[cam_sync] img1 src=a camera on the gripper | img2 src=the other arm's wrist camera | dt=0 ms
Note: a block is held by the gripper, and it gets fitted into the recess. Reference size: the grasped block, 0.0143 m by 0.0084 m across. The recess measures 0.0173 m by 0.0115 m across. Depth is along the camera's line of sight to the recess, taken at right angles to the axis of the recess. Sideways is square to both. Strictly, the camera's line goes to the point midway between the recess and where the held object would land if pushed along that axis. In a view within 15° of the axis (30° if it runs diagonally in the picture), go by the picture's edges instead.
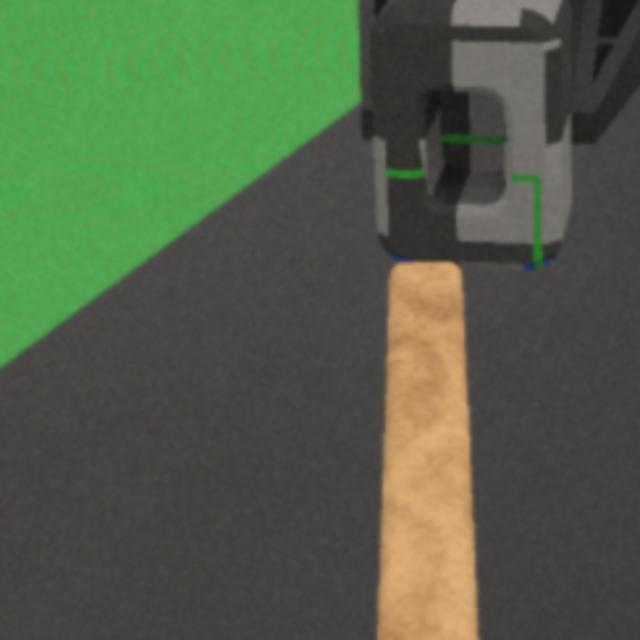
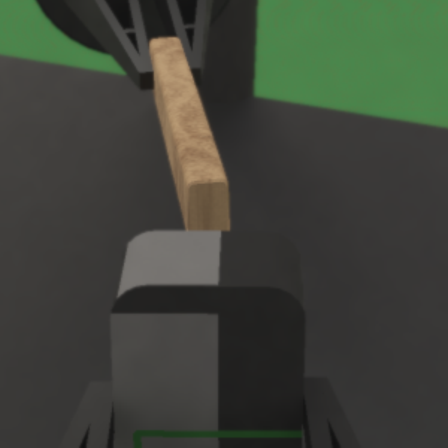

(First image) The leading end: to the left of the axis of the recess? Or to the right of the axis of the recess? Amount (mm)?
3.3 mm right

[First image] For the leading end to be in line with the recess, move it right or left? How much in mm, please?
3.3 mm left

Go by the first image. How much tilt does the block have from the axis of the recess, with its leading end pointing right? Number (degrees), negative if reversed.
-9

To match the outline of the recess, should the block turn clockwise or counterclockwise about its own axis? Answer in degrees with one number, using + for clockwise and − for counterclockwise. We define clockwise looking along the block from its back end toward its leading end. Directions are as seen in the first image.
-1

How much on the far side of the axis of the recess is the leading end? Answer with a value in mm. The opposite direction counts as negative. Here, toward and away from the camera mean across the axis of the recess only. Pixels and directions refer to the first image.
+1.8

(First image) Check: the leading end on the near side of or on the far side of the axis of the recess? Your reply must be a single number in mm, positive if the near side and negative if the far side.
-1.8

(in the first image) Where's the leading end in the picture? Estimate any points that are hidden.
(426, 315)

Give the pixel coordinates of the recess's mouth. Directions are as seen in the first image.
(463, 152)

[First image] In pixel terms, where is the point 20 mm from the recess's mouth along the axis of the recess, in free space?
(440, 208)

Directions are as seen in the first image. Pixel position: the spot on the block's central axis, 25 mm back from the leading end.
(426, 421)

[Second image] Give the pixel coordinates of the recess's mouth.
(213, 341)

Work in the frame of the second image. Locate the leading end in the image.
(208, 213)

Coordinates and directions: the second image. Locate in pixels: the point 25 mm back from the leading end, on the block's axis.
(193, 158)

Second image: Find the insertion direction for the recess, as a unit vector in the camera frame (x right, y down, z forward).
[0.01, 0.33, -0.94]

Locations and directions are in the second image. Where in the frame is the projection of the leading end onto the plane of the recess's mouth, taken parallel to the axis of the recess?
(198, 356)

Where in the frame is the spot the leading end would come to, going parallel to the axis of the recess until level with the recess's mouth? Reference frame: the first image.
(481, 171)
